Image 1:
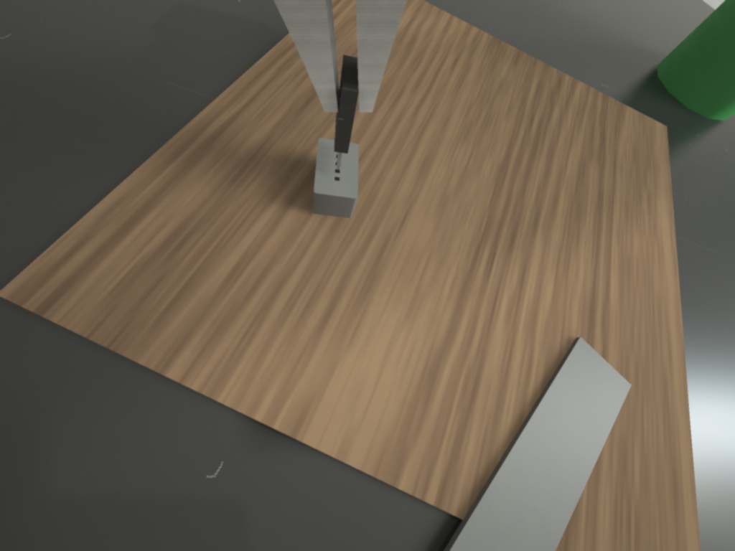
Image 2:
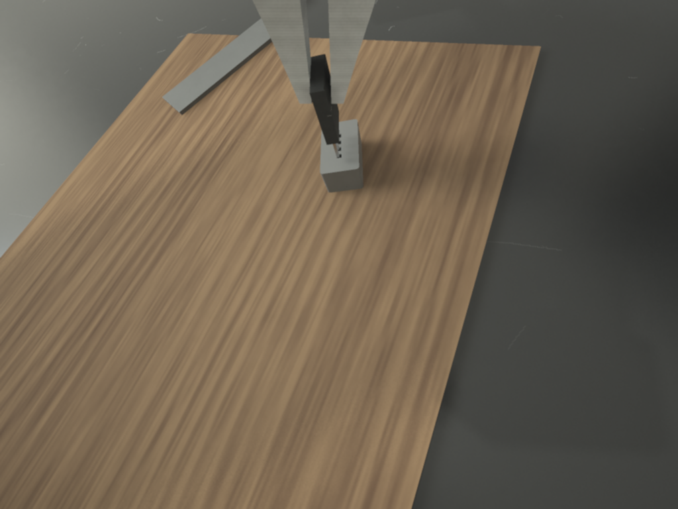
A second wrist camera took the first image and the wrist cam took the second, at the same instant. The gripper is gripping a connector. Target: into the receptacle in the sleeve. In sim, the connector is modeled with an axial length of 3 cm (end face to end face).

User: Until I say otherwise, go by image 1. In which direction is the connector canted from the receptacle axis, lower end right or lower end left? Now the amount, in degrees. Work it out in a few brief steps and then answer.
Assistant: Lower end at (338, 157)
20 mm back along its center line: (346, 105)
If it were straight, that would be at (346, 107)
The difference has a component of 1.2 px left
At about 3.4 px/mm, that's 1.2 / 3.4 = 0.4 mm
Its top leans asin(0.4 / 20) = 1° that way, so its lower end points right
So: Right, 1 degree
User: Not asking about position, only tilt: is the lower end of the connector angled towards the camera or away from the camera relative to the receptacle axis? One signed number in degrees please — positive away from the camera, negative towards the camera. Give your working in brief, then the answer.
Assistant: If it were straight, the connector would be seen about 45° from end-on
It's seen about 47° from end-on
Its top leans 47 - 45 = 2° away from the camera, so its lower end points towards the camera
So: -2
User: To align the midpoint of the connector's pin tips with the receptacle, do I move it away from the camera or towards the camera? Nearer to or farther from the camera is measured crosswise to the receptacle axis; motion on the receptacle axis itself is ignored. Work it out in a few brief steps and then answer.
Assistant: Image 1: lower end at (338, 157), receptacle at (337, 166)
Image 2: lower end at (337, 145), receptacle at (339, 145)
Let g be the gap along the axis, d the offset away from image 1's camera, and s the offset to the right in image 1
s ≈ -0.2 mm
In image 1 it looks 3.4 mm out along the axis: 0.68 g + 0.73 d = 3.4
In image 2 it looks 0.3 mm out along the axis: 0.72 g - 0.67 d + 0.21 s = 0.3
Solving: g = 2.6 mm, d = 2.3 mm
So: Towards
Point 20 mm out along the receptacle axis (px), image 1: (345, 120)
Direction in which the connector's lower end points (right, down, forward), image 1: [-0.20, 0.42, 0.88]
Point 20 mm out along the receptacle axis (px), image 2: (326, 101)
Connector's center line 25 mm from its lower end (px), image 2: (321, 87)
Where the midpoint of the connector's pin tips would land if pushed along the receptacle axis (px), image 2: (339, 149)
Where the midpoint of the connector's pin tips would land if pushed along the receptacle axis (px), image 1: (337, 162)
